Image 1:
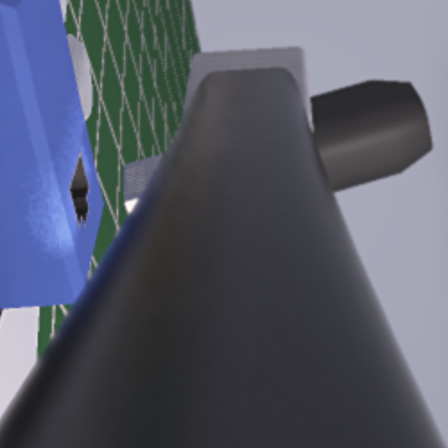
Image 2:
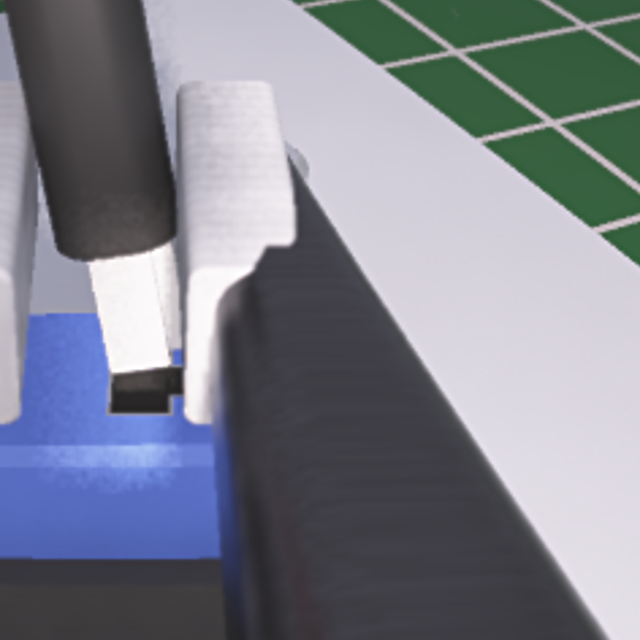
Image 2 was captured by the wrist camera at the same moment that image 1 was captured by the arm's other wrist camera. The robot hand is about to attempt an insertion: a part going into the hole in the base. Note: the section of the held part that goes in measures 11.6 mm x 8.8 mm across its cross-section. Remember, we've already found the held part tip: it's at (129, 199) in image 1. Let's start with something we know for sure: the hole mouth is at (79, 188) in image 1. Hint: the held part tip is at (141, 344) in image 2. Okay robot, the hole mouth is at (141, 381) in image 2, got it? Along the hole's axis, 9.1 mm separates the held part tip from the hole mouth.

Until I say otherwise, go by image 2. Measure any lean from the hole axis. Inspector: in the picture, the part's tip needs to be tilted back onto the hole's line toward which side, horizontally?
Left
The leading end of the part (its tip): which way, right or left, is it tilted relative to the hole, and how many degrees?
Right, 8°
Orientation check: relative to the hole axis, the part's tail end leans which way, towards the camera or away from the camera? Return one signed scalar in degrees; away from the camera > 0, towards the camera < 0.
7
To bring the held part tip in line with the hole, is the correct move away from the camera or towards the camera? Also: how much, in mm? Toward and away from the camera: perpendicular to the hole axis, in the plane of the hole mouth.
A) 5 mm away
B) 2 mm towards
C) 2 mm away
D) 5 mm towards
A
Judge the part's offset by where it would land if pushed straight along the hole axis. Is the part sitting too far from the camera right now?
No
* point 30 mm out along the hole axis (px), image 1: (255, 170)
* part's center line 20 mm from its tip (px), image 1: (246, 165)
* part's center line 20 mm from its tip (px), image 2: (110, 187)
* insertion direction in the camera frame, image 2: [0.04, 0.87, 0.50]
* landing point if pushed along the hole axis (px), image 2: (143, 405)
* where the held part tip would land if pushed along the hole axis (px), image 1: (75, 205)
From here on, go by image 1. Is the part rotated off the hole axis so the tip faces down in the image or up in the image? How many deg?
10 degrees down
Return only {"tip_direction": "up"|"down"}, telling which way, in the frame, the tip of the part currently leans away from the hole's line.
{"tip_direction": "down"}
